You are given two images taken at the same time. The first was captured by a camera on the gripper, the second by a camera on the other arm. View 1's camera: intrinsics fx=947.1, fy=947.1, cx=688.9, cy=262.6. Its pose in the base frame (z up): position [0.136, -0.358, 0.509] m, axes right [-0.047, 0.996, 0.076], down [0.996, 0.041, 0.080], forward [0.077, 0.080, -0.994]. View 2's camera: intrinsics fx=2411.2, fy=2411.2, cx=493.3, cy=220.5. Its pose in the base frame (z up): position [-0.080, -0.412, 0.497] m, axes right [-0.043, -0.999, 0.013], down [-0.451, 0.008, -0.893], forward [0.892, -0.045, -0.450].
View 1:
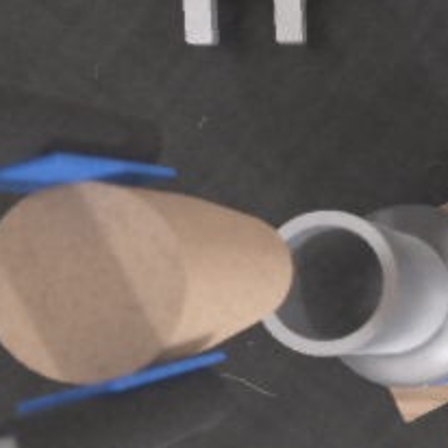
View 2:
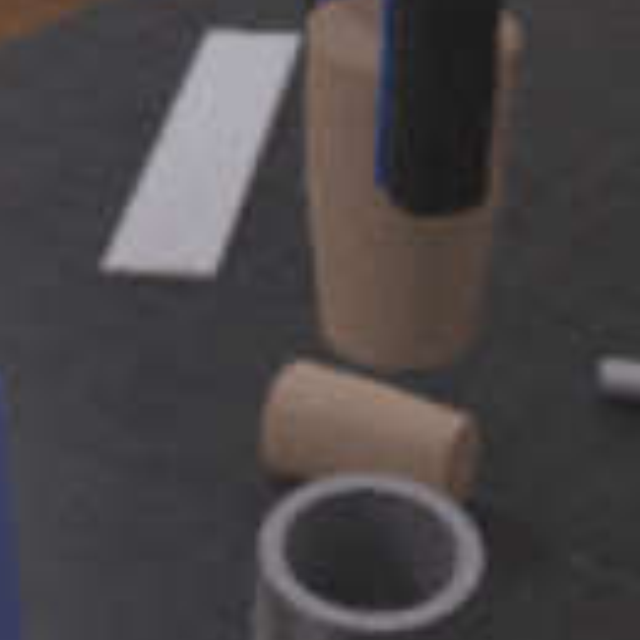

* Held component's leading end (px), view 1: (236, 269)
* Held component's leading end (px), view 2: (396, 328)
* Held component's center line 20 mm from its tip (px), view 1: (163, 276)
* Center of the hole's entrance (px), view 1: (325, 282)
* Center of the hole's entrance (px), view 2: (371, 549)
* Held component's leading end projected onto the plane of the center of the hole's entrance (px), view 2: (373, 549)
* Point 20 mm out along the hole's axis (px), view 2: (385, 419)
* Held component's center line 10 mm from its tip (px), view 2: (401, 250)
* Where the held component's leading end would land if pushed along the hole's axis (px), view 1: (324, 282)
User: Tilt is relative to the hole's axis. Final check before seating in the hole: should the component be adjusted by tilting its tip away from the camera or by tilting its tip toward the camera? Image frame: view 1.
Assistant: It should be adjusted by tilting its tip 2.7° toward the camera.
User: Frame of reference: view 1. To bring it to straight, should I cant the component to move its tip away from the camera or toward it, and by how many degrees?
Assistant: Tip toward the camera, 2.7°
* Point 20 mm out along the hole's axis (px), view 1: (276, 275)
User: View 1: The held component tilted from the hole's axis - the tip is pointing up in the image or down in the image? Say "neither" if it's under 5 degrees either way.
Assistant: Up
